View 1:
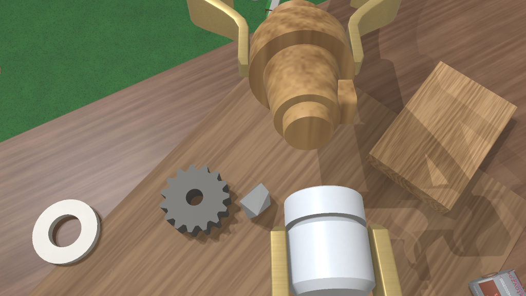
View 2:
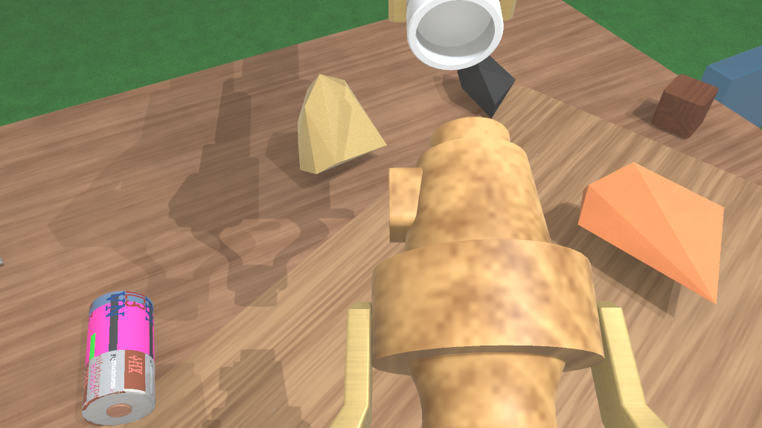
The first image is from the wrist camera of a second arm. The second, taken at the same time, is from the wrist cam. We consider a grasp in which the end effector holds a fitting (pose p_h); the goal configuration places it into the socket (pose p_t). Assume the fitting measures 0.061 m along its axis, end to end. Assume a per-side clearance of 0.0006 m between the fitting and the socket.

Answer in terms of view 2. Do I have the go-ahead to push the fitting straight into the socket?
Not yet. Swing the fitting's tail end 11° toward the viewer, pivoting on its tip. Shift the fitting 0.5 mm to the left and 5.5 mm toward the viewer. Then push it straight in.
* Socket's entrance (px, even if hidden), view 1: [322, 201]
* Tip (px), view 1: [308, 134]
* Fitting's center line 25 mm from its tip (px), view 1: [302, 83]
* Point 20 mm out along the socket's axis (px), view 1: [316, 138]
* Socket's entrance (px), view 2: [455, 34]
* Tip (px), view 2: [468, 137]
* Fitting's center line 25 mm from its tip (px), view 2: [476, 256]
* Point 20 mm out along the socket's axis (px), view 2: [462, 100]
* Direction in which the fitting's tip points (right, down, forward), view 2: [0.00, -0.92, 0.38]
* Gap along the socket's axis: 25.0 mm
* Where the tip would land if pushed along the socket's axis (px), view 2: [459, 54]
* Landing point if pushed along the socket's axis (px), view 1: [315, 209]
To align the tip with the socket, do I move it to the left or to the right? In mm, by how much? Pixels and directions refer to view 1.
2.2 mm right
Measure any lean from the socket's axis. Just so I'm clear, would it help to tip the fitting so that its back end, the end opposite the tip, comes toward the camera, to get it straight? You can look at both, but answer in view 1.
Yes
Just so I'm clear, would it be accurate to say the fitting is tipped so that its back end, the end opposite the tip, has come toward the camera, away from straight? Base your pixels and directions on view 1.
No
